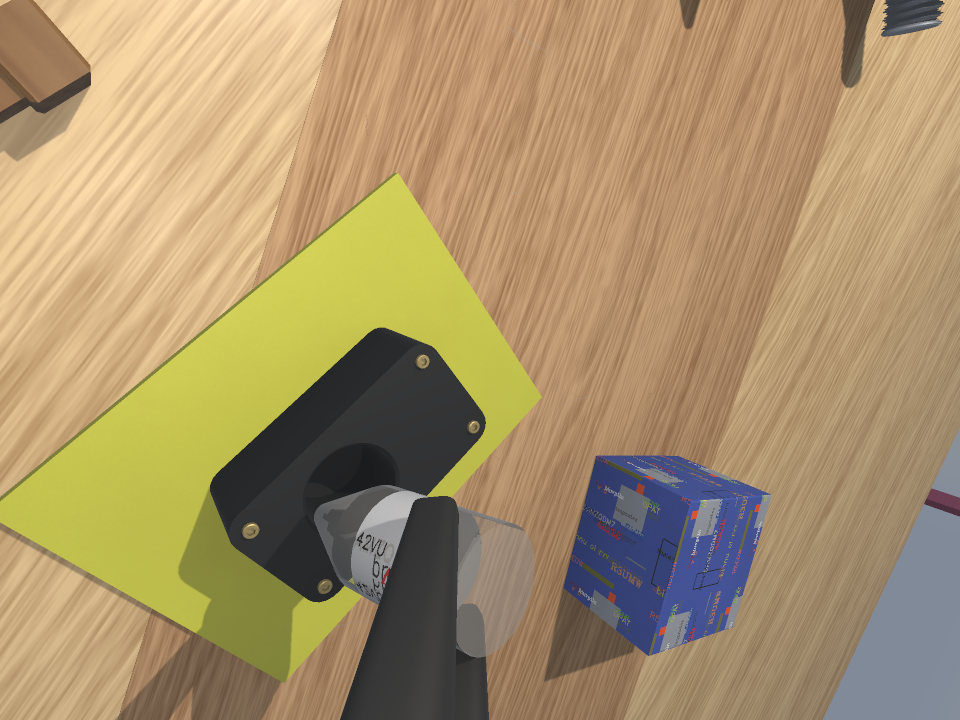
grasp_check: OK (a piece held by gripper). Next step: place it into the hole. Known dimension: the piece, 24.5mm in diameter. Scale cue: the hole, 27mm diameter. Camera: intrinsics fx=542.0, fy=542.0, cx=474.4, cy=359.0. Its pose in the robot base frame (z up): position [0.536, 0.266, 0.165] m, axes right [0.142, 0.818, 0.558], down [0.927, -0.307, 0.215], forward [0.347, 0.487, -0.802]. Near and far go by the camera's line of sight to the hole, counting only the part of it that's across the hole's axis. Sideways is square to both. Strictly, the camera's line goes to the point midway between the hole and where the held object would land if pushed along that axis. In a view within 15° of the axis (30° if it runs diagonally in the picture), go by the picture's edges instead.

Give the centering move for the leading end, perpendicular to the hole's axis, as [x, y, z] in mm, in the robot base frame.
[1.7, 10.8, 0.0]
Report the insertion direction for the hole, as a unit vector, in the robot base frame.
[0.00, 0.00, -1.00]
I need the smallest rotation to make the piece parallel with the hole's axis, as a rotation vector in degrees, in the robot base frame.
[16, 5, 0]
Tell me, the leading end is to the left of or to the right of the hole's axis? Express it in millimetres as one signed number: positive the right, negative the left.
-10
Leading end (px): (324, 515)
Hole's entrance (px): (353, 491)
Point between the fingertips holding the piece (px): (451, 563)
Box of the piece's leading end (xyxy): [314, 503, 334, 526]
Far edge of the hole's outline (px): (377, 520)
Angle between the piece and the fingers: 54.4°
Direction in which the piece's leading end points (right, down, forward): [-0.74, -0.05, 0.67]
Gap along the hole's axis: 7 mm
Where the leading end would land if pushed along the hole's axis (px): (315, 503)
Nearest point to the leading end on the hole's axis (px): (363, 502)
